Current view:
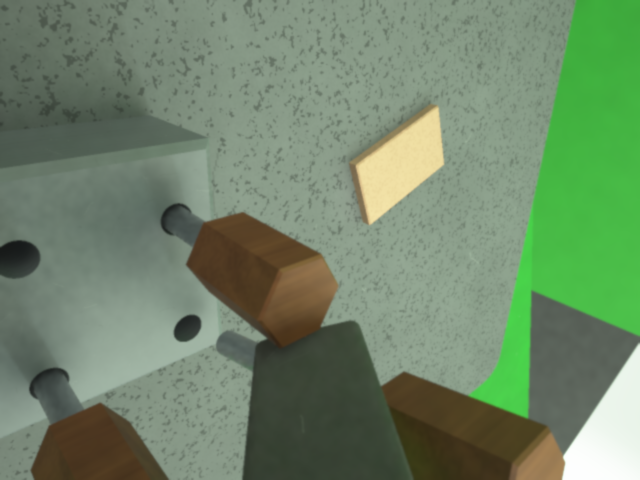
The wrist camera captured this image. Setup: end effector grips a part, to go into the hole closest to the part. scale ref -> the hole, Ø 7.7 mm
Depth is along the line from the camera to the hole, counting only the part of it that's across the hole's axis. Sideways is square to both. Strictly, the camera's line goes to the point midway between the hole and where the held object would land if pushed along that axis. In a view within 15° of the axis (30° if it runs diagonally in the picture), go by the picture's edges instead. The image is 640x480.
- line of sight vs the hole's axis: 41°
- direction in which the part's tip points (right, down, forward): [-0.65, -0.09, 0.75]
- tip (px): (227, 343)
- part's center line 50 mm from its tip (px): (382, 420)
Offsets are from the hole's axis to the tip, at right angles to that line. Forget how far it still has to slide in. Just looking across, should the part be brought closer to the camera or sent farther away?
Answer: closer
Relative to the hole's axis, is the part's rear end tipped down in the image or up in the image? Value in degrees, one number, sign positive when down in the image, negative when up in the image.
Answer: -8
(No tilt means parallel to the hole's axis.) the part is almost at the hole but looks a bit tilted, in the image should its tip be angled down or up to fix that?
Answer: its tip should be angled up.
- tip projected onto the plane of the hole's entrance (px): (201, 320)
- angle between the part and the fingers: 37°
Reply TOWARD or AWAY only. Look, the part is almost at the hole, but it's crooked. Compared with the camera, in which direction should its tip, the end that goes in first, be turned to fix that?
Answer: TOWARD
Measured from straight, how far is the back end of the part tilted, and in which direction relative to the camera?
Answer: 12°, toward the camera
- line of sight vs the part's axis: 34°
